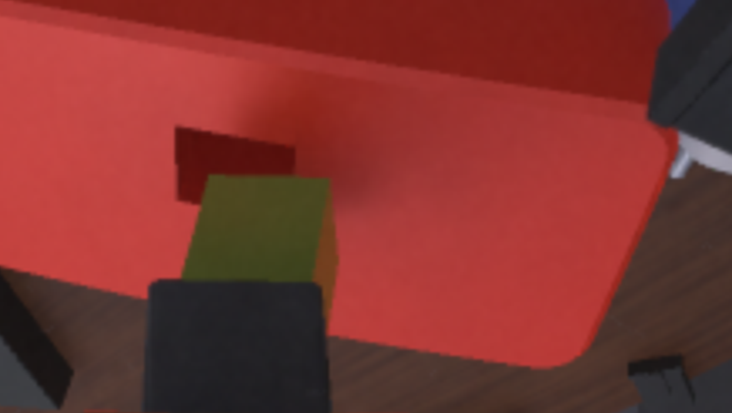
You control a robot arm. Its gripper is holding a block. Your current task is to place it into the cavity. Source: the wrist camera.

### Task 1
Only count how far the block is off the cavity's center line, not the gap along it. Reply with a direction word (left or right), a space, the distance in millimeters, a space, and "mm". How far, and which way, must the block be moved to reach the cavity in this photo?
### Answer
left 7.4 mm
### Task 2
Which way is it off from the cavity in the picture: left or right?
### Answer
Right
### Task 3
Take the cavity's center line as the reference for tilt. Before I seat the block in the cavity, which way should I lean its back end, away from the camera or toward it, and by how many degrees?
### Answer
Away from the camera, by 6.5 degrees.
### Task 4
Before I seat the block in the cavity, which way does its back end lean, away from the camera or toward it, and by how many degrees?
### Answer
Toward the camera, by 6.5 degrees.
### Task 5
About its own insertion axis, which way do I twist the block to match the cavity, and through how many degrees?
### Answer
Clockwise, through 9.9 degrees.
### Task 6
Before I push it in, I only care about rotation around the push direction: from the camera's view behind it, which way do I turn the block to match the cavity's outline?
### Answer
Clockwise
